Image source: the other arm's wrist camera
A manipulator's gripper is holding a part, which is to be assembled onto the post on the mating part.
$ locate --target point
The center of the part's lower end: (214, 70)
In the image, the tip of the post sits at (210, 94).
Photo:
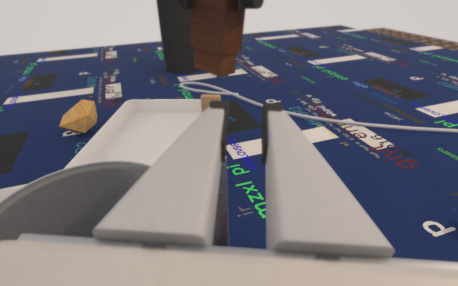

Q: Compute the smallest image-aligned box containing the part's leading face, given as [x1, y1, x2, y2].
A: [192, 63, 235, 77]
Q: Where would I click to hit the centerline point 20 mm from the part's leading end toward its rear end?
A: (217, 19)
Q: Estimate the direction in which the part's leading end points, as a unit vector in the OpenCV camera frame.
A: [-0.08, 0.87, 0.49]
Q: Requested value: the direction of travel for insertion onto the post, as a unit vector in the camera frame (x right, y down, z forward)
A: [0.02, 0.87, 0.49]
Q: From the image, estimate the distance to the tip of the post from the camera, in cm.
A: 12.7 cm
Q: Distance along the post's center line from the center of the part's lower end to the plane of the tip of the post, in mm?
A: 8 mm
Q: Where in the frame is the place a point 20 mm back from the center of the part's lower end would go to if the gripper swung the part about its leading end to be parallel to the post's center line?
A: (211, 18)
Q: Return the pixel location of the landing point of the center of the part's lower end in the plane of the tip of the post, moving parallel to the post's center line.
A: (215, 88)
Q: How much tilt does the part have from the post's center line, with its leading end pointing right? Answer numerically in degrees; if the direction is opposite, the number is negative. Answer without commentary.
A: -6
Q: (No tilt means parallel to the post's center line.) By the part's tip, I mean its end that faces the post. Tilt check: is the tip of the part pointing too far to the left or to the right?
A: left
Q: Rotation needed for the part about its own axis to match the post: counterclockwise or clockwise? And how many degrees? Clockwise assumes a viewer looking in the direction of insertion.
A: counterclockwise, 37°
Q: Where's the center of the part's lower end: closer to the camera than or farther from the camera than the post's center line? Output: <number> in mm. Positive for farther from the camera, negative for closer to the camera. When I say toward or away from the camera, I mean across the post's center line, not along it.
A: +7
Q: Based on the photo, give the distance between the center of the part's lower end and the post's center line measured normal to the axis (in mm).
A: 7 mm
